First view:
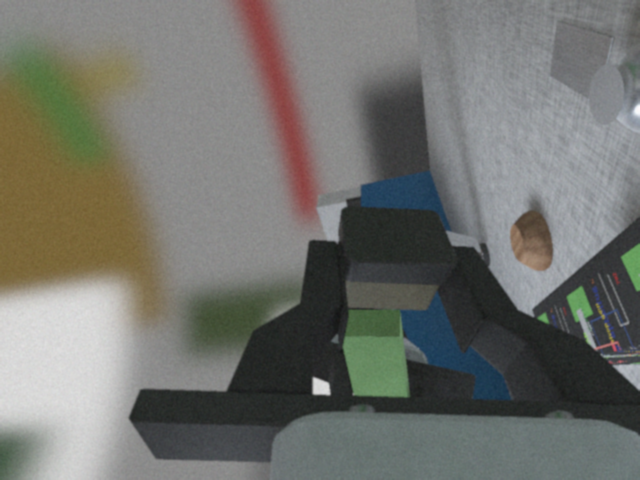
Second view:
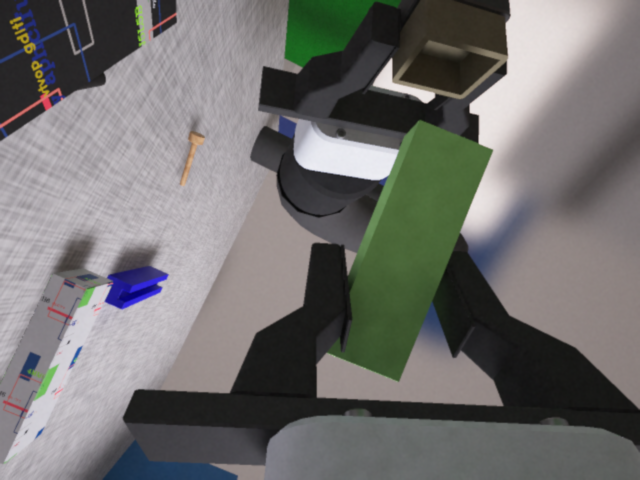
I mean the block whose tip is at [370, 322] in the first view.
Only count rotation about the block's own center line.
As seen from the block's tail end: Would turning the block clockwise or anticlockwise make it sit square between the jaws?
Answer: Clockwise
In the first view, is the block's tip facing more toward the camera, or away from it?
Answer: Toward
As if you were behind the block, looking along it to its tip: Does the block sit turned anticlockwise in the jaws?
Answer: Yes
